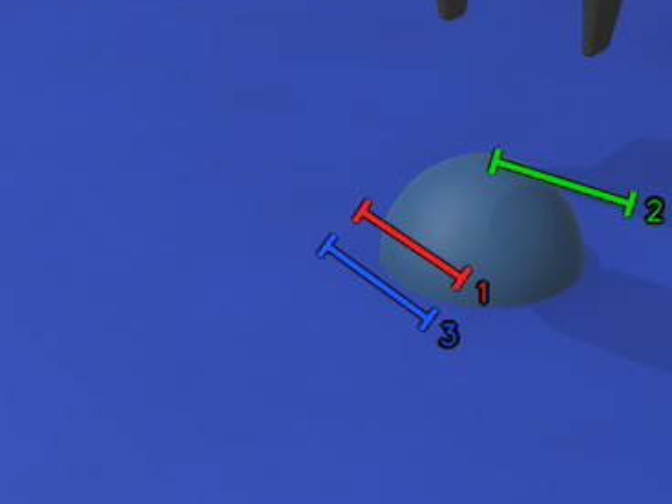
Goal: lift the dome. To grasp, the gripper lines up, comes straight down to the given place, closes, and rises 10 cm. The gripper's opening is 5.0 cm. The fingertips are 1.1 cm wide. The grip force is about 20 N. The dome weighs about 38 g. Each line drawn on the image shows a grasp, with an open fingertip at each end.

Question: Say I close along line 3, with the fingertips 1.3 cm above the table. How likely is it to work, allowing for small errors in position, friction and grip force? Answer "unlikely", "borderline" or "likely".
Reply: unlikely
